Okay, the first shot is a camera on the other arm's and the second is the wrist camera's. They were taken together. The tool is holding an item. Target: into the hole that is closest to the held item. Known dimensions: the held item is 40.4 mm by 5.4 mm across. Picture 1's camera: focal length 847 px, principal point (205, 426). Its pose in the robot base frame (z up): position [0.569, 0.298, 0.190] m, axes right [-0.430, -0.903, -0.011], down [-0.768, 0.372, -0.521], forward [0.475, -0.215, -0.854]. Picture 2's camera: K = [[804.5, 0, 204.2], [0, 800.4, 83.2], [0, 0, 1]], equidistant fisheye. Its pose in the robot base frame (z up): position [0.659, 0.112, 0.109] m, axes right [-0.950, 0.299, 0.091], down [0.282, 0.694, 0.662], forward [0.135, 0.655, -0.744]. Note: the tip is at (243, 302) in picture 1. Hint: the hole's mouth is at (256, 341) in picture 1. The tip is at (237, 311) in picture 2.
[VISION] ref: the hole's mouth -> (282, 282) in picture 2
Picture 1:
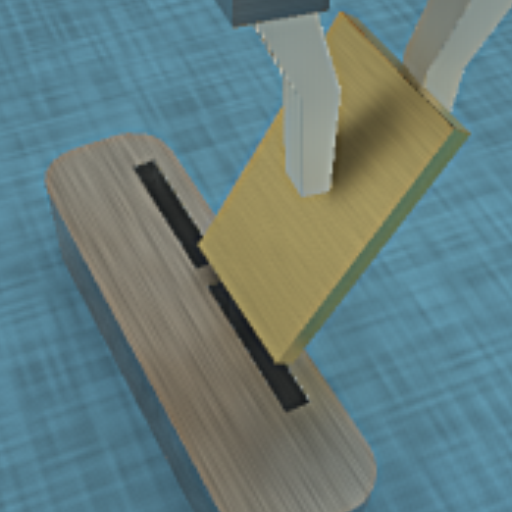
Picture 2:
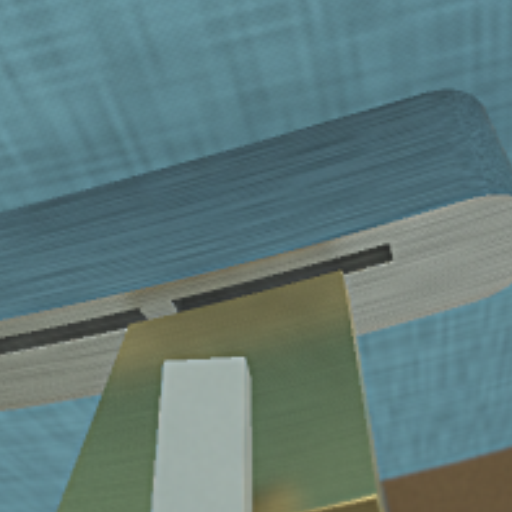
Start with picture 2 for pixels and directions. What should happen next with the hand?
Swing the item's back end 5.5 degrees right and 32.2 degrees away from the camera, pivoting on its tip. Shift the item 8.9 mm right and 0.6 mm toward the camera. Then guide it straight in.
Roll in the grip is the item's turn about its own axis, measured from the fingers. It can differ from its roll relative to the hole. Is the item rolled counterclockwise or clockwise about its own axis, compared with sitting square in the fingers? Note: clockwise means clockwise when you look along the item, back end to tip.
Counterclockwise
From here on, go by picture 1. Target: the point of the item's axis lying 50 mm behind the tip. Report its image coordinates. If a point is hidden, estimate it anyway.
(366, 122)
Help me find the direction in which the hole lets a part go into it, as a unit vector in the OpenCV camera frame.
[0.01, 0.52, 0.85]
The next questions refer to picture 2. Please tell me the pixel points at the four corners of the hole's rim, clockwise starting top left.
(170, 301), (388, 243), (393, 261), (181, 316)
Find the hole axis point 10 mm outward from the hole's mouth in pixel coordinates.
(290, 328)
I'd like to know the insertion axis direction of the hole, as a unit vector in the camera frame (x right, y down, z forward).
[-0.09, -0.66, 0.74]
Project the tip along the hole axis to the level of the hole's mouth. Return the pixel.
(235, 292)
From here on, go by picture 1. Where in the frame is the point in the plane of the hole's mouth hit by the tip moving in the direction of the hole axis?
(242, 313)
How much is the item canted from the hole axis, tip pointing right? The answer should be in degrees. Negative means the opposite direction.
-27.7
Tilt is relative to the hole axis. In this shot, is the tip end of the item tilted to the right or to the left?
It's tilted to the left.
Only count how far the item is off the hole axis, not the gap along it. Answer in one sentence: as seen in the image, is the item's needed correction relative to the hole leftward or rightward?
Its needed correction is rightward.
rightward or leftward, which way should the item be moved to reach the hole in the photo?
rightward
